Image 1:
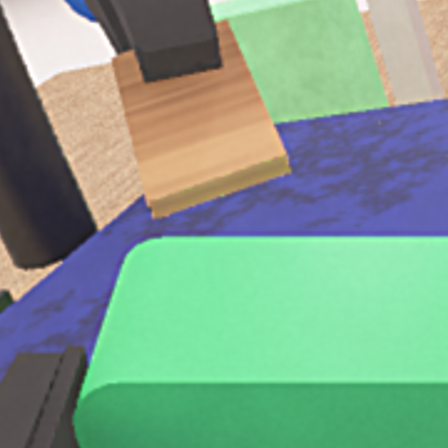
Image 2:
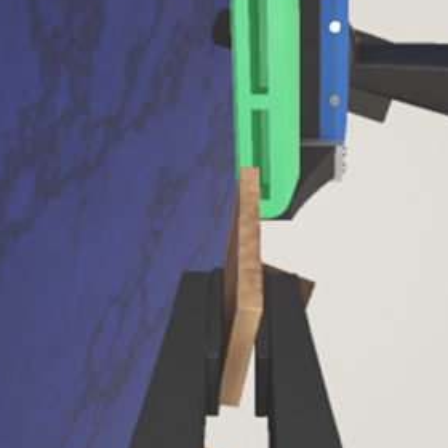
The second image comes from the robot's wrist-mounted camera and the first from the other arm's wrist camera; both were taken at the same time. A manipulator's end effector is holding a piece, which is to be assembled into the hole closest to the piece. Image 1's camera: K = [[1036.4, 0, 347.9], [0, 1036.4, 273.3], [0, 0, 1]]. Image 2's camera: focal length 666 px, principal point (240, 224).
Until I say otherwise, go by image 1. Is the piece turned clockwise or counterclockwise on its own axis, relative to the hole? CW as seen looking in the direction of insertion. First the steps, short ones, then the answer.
Across its tip, its midline runs from (150, 211) to (289, 163)
Matched to the hole, that would run from (147, 198) to (291, 175)
So it's rolled about 13° clockwise
=> Clockwise
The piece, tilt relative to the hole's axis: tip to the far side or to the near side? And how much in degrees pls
Far side, 5°
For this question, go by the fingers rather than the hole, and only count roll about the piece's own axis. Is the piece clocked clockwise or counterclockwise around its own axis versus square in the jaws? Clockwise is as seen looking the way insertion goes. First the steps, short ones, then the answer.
Across its tip, its midline runs from (150, 211) to (289, 163)
Square in the fingers, that would run from (147, 203) to (290, 171)
So it's rolled about 8° clockwise
=> Clockwise
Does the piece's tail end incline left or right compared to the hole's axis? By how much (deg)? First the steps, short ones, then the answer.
Tip at (220, 187)
30 mm back along its center line: (188, 95)
If it were straight, that would be at (236, 111)
The difference has a component of 49.1 px left
At about 5.28 px/mm, that's 49.1 / 5.28 = 9.3 mm
Its tail end leans asin(9.3 / 30) = 18° that way, so its tip points right
=> Left, 18°
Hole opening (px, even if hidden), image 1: (251, 279)
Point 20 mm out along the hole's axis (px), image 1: (260, 210)
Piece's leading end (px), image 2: (241, 211)
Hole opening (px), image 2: (260, 155)
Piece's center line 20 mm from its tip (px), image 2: (240, 262)
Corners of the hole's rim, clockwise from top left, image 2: (250, 110), (268, 109), (269, 200), (252, 199)
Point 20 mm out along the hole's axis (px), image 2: (249, 172)
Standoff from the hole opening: 29.0 mm
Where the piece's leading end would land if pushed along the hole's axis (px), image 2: (258, 182)
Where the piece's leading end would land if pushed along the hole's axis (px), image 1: (199, 283)
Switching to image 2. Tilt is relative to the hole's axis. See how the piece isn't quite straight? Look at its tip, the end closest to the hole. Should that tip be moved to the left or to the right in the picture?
Right
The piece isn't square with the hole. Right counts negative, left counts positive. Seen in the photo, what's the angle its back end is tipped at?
-9°
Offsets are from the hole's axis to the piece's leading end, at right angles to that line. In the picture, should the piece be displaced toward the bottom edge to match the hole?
No
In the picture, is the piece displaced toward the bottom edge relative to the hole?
Yes
